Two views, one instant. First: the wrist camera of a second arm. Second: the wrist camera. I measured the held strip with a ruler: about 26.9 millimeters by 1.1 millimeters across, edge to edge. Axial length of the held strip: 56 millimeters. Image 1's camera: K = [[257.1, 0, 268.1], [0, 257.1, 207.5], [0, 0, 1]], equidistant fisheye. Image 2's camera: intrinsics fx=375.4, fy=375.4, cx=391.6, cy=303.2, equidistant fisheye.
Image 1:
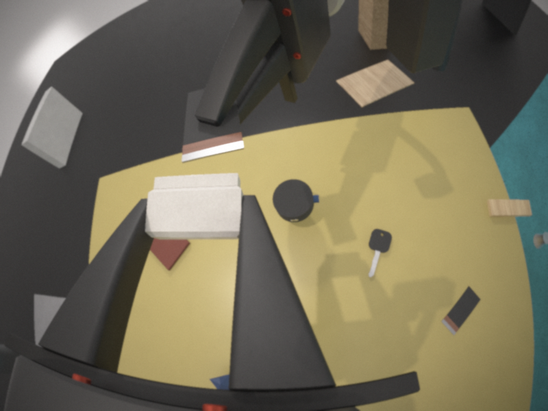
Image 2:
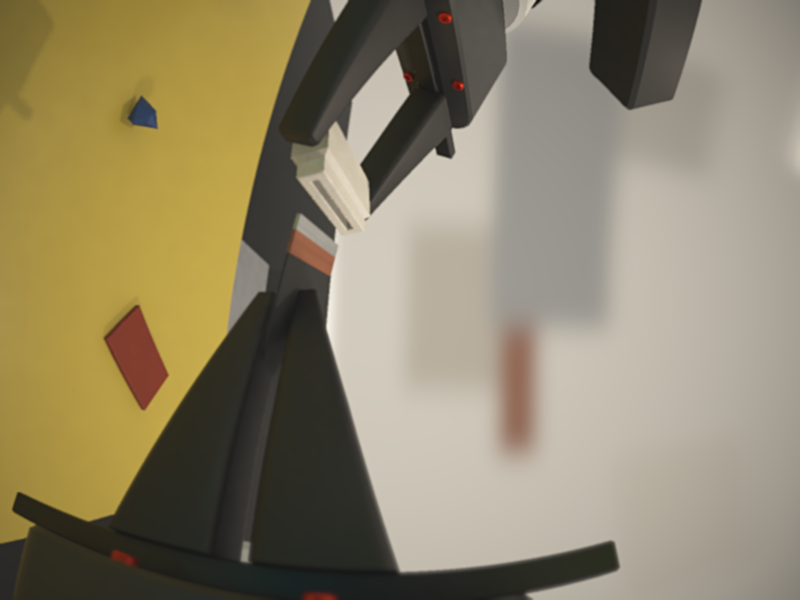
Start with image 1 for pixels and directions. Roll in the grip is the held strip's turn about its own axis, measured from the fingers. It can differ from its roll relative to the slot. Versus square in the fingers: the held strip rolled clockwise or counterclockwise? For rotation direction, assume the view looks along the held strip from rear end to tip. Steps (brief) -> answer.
Across its tip, its midline runs from (182, 162) to (243, 148)
Square in the fingers, that would run from (185, 166) to (241, 143)
So it's rolled about 11° counterclockwise
Answer: counterclockwise
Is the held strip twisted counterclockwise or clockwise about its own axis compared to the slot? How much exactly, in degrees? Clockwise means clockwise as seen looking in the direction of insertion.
clockwise, 3°
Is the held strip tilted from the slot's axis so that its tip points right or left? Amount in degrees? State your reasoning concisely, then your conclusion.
Tip at (212, 155)
10 mm back along its center line: (211, 139)
If it were straight, that would be at (213, 134)
The difference has a component of 1.5 px left
At about 2.27 px/mm, that's 1.5 / 2.27 = 0.7 mm
Its rear end leans asin(0.7 / 10) = 4° that way, so its tip points right
Answer: right, 4°
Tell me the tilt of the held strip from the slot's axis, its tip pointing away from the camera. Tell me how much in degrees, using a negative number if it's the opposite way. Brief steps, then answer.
Tip at (212, 155)
10 mm back along its center line: (211, 139)
If it were straight, that would be at (213, 134)
The difference has a component of 3.9 px away from the camera
At about 1.09 px/mm, that's 3.9 / 1.09 = 3.6 mm
Its rear end leans asin(3.6 / 10) = 21° that way, so its tip points toward the camera
Answer: -21
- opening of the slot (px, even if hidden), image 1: (197, 178)
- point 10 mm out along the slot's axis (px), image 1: (199, 155)
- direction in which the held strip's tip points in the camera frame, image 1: [0.17, 0.83, -0.53]
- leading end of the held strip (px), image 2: (320, 231)
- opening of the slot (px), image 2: (334, 207)
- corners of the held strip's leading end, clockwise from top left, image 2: (297, 213), (300, 214), (338, 245), (335, 244)
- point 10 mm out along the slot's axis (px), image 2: (333, 236)
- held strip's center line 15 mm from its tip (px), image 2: (306, 283)
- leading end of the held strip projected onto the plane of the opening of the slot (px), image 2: (321, 199)
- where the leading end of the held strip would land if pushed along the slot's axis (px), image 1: (211, 179)
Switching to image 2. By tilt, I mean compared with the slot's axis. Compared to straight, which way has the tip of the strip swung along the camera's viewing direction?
Toward the camera
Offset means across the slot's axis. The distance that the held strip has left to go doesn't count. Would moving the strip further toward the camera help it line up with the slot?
No
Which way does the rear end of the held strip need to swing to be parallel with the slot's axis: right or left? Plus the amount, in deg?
right, 13°
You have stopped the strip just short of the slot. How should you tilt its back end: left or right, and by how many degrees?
Right, 13°
